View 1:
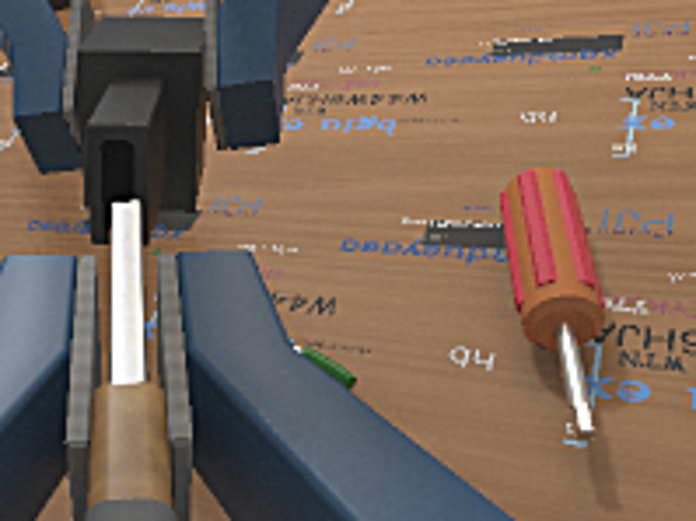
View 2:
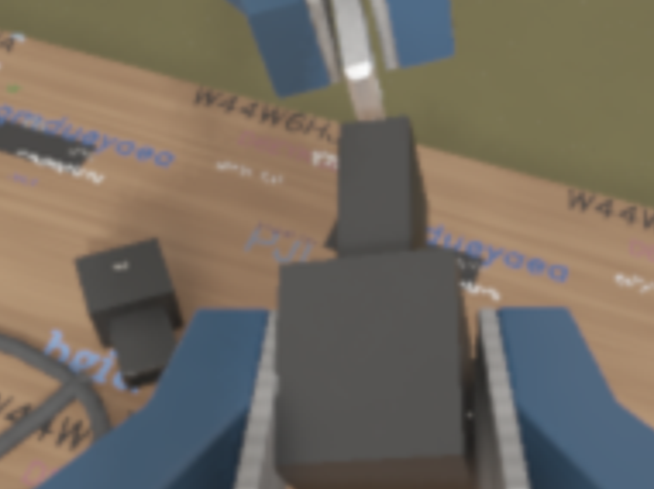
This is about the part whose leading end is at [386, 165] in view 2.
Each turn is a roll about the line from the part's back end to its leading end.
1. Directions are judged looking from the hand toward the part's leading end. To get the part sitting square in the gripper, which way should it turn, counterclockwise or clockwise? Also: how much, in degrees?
10° clockwise
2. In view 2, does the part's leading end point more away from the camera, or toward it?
away
